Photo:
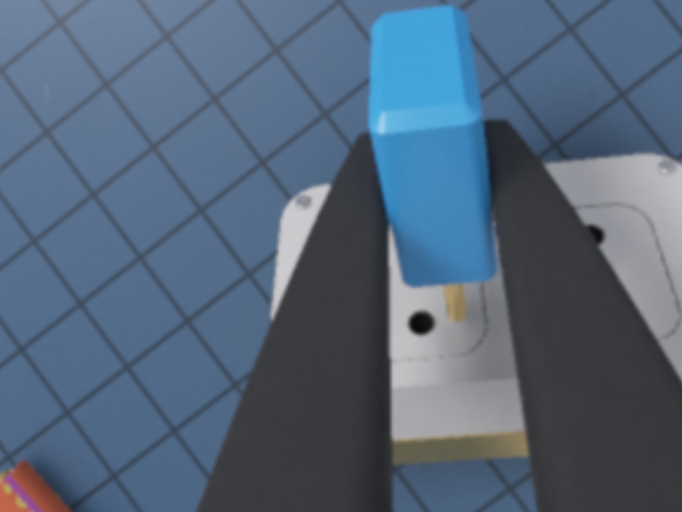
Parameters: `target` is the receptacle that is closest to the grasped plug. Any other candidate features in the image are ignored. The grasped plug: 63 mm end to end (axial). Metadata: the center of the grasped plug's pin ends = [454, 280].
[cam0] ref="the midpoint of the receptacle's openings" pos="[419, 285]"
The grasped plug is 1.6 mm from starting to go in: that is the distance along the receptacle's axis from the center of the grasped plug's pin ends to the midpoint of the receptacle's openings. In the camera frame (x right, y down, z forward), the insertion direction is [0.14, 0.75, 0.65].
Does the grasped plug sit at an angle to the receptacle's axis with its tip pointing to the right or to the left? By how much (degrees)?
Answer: 0 deg
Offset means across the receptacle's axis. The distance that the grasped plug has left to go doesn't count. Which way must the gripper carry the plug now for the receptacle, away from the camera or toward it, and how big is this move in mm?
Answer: Away from the camera, 1 mm.
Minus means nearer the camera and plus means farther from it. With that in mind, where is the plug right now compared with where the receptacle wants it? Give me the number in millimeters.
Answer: -1 mm
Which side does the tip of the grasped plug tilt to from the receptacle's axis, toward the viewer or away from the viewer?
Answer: toward
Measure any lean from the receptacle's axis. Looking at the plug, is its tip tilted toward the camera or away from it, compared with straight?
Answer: toward
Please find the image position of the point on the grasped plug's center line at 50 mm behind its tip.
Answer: [428, 109]
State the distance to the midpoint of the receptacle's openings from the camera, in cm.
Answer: 19.0 cm
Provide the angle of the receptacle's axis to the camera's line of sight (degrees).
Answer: 33 deg
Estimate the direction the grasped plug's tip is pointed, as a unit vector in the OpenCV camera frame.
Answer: [0.16, 0.82, 0.55]
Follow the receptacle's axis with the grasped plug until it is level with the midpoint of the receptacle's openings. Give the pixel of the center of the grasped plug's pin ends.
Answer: [455, 284]
